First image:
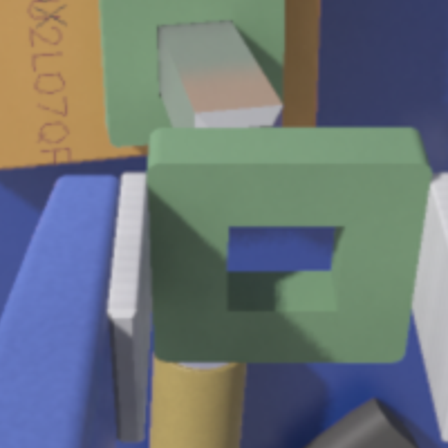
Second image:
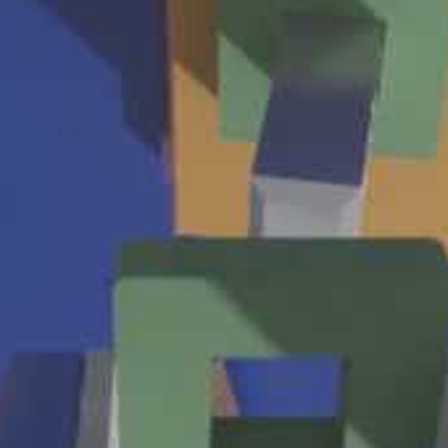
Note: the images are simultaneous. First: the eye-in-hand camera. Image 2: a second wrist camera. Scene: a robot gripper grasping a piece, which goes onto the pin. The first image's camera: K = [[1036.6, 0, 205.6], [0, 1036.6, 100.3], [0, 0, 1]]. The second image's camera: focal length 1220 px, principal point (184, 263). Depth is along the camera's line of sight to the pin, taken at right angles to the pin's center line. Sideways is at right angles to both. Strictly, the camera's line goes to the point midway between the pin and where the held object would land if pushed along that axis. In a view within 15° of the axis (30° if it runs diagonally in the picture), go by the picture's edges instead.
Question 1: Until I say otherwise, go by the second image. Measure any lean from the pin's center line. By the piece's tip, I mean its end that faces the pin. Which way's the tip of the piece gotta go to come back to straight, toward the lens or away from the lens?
Toward
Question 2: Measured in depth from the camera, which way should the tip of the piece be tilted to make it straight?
Toward the camera
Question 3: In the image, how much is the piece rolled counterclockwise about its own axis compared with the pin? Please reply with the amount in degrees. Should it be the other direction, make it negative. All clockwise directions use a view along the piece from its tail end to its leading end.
0
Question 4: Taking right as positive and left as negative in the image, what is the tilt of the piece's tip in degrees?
-10°
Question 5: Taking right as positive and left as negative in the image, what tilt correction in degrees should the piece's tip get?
10°
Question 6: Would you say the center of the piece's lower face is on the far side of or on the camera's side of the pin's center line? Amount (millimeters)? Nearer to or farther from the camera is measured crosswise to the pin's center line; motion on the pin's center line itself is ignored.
0.0 mm
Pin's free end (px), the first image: (242, 155)
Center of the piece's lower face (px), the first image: (280, 230)
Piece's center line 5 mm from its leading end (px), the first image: (283, 262)
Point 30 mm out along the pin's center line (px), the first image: (309, 296)
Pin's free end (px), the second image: (300, 235)
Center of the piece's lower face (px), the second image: (274, 366)
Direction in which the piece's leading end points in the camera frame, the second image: [0.00, -0.55, 0.83]
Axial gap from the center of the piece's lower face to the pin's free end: 17.8 mm
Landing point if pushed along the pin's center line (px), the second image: (298, 235)
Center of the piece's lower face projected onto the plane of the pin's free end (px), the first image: (244, 155)
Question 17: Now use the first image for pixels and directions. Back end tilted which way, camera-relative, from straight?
Away from the camera.
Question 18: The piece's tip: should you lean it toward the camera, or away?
away
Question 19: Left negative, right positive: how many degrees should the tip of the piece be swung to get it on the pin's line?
-13°
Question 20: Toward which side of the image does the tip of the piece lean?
Right
